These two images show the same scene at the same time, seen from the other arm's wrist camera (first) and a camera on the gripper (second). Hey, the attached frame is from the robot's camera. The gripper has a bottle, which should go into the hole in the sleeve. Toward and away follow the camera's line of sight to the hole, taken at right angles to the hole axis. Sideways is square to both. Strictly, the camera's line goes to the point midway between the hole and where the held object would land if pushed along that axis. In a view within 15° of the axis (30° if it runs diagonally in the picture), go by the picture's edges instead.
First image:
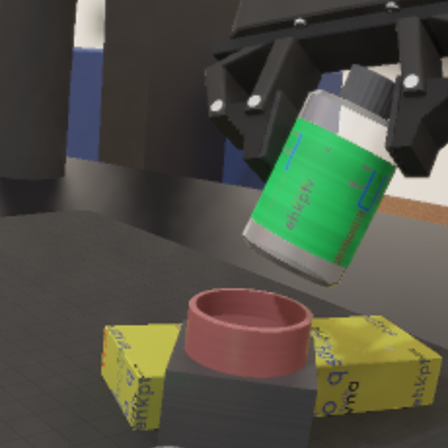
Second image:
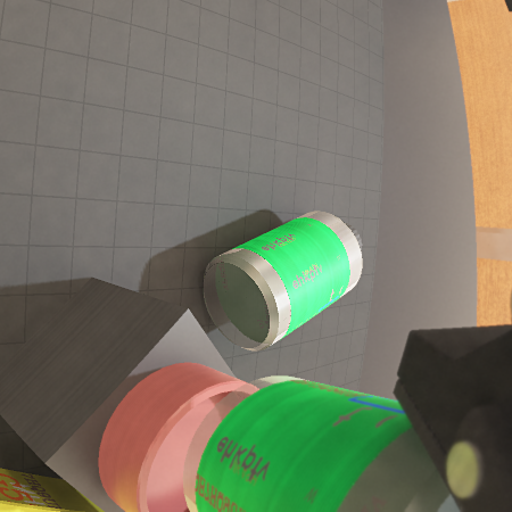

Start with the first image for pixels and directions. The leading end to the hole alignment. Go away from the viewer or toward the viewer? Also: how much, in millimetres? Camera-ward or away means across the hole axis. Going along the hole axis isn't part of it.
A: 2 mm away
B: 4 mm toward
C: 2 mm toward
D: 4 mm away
D
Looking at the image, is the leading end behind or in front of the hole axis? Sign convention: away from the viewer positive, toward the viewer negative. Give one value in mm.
-4
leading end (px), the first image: (288, 263)
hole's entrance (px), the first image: (251, 307)
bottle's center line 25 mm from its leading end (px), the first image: (324, 191)
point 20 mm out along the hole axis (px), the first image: (258, 248)
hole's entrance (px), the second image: (214, 466)
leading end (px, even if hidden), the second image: (264, 461)
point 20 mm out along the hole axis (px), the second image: (281, 504)
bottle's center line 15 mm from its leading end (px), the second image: (308, 485)
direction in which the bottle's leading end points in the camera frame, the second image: [-0.29, 0.15, 0.95]
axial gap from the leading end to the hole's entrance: 17 mm
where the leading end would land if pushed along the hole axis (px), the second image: (205, 431)
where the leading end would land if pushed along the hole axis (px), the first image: (281, 315)
